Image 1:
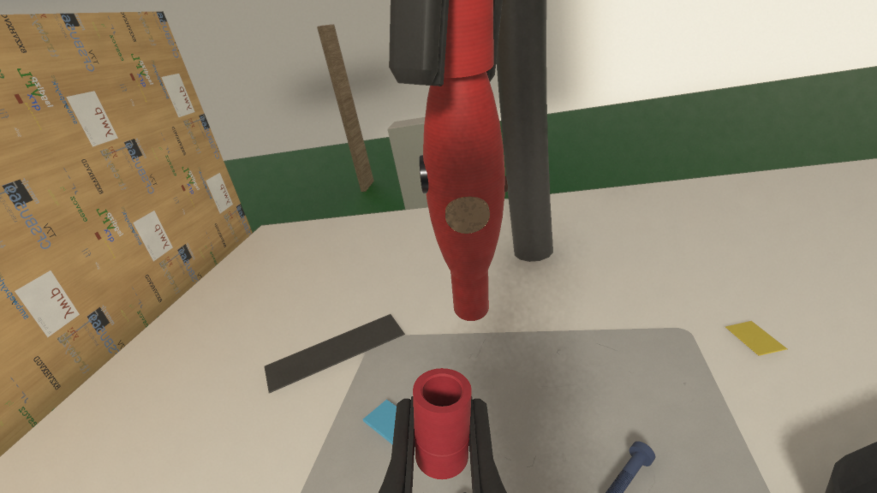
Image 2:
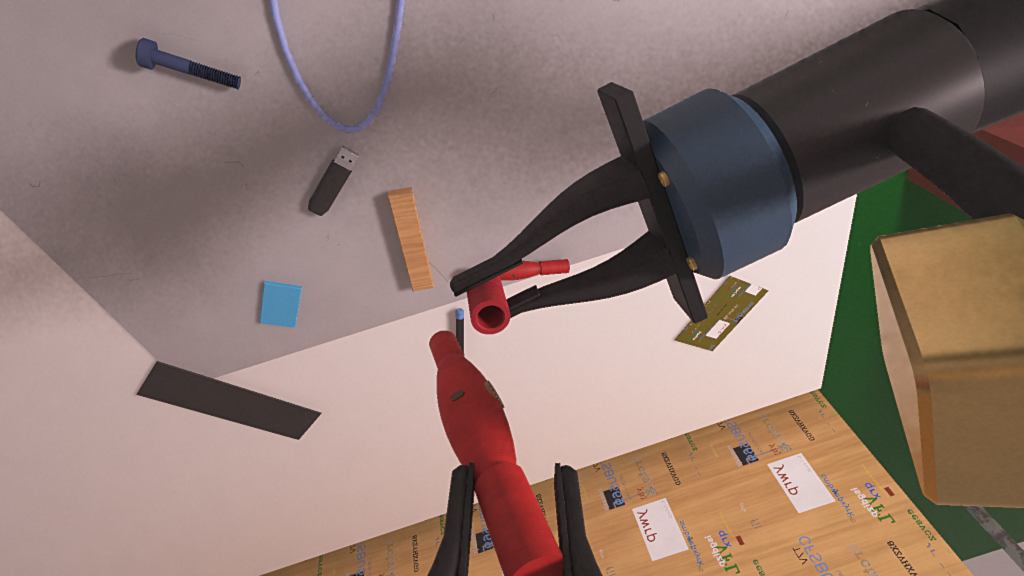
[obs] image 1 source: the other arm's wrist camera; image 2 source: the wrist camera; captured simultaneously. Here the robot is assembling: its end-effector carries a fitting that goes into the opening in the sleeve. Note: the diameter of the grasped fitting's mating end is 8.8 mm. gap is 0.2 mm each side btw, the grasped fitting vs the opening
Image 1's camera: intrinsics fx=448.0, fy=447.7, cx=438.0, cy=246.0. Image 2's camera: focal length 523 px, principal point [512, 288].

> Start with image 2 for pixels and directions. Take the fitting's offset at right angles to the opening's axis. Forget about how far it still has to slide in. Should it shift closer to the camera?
No
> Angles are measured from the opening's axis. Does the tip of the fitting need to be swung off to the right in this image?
Yes.
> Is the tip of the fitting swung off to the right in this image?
No.
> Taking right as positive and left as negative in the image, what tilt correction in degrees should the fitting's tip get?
11°
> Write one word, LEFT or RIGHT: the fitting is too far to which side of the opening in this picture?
LEFT
